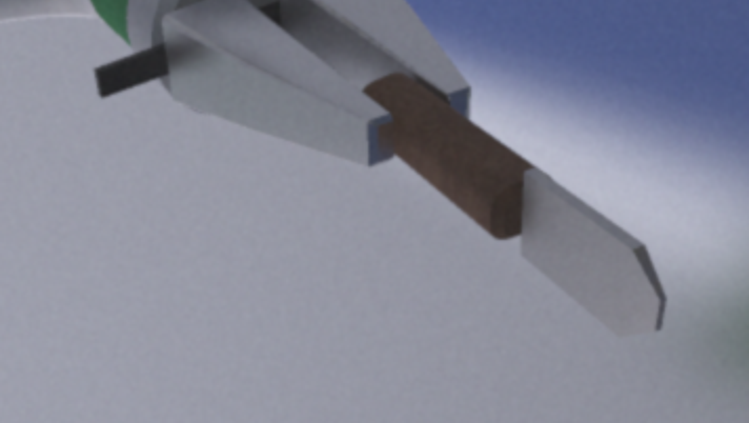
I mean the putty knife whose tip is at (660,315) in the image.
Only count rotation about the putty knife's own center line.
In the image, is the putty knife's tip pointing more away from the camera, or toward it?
Toward

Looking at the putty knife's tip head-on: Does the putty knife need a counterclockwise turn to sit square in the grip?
No
